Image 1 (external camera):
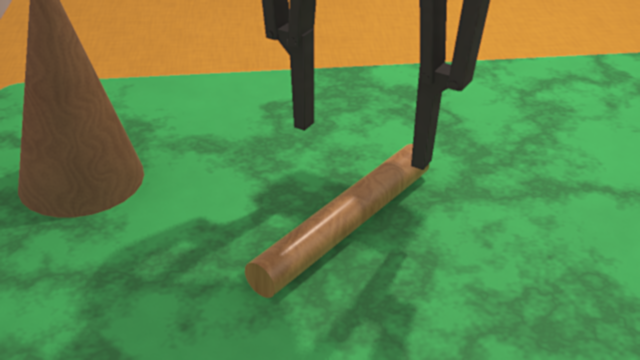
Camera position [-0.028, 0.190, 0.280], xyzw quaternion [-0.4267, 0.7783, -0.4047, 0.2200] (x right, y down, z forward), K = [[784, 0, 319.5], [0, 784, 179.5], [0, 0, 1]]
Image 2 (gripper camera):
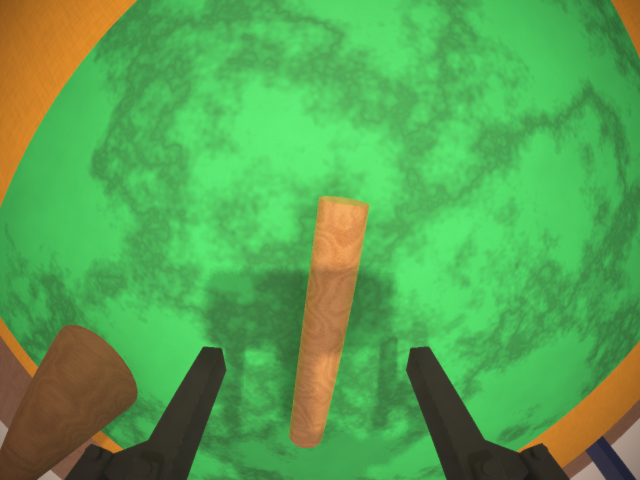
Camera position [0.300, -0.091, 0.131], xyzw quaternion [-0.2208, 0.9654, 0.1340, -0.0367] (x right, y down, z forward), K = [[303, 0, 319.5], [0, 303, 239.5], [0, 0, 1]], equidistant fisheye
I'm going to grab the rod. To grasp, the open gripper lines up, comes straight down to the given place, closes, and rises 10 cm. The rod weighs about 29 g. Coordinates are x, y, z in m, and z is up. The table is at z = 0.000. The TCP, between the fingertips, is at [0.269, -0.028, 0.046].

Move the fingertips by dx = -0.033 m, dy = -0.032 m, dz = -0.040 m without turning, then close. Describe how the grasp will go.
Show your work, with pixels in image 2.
Open fingertips: [338, 281] and [472, 278]
Their height above the table: 0.006 m
Way in: a finger hits the rod at [330, 307].
Answer: A finger hits the rod on the way in.
